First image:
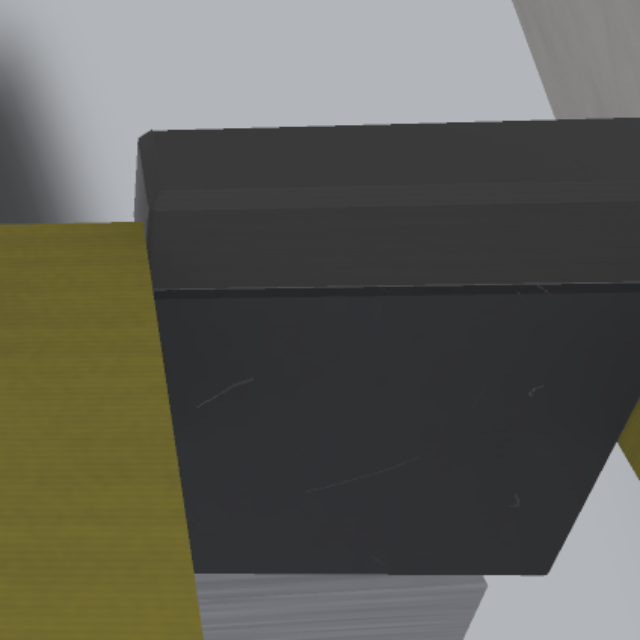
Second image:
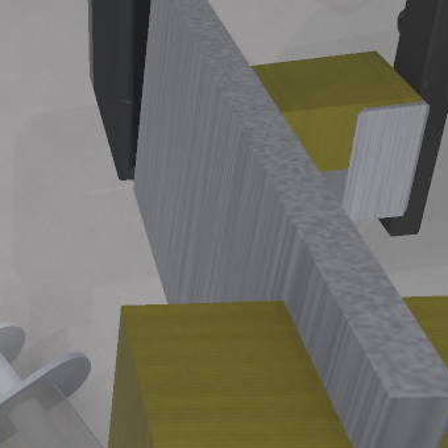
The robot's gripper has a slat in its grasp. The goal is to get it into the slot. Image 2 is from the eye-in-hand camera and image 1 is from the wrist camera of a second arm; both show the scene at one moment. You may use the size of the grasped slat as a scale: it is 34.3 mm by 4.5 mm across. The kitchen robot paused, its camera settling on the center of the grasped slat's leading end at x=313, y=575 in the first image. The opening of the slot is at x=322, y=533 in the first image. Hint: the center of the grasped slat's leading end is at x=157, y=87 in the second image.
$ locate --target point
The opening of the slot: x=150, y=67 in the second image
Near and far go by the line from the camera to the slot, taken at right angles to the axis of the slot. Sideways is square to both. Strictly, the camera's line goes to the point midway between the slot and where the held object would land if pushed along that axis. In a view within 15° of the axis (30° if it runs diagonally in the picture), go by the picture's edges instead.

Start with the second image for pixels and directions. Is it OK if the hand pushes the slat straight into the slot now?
Not yet. Turn the slat 4° anticlockwise, as seen from its back end. Then push it straight in.
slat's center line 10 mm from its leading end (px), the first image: x=299, y=627
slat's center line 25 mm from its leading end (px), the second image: x=191, y=166
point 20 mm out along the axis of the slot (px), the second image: x=174, y=123
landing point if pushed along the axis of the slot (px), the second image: x=149, y=68
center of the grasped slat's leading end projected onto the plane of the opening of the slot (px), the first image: x=324, y=532
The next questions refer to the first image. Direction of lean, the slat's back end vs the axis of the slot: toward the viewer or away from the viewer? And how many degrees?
0°
